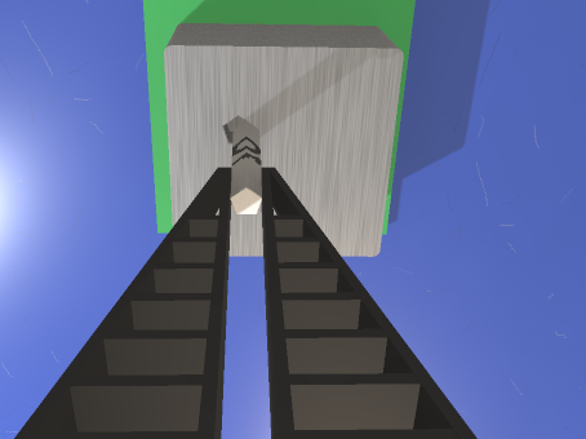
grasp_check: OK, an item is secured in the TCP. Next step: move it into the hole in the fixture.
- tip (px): (246, 133)
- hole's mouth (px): (238, 131)
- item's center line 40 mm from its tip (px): (246, 188)
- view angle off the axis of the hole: 20°
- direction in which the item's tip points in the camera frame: [-0.02, -0.43, 0.90]
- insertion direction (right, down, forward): [-0.02, -0.43, 0.90]
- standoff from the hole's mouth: 1.7 mm
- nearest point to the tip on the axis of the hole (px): (238, 132)
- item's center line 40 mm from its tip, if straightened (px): (246, 188)
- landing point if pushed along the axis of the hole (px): (246, 131)
